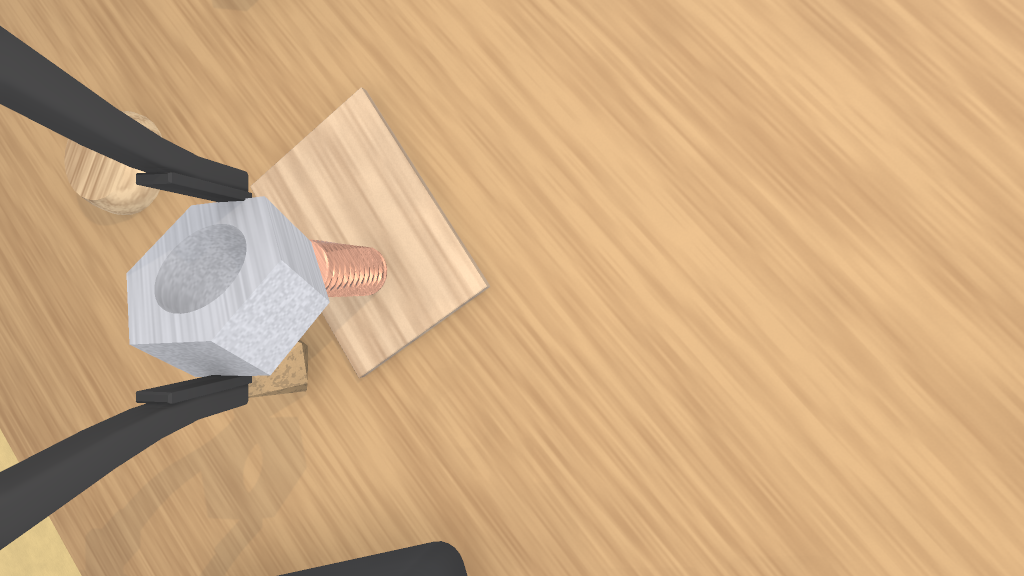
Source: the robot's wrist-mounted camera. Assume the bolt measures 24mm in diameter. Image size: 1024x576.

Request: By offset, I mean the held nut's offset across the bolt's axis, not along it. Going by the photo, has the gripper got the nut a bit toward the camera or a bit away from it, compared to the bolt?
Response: A bit toward the camera, 40 mm.

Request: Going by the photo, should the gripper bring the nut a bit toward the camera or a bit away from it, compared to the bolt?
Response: A bit away from the camera, 40 mm.

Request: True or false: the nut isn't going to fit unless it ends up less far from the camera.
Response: False

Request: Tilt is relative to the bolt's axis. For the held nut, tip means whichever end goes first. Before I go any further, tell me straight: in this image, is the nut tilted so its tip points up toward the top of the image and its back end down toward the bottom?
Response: No

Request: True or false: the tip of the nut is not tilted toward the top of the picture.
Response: True

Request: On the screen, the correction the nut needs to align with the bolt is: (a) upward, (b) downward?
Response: (a) upward
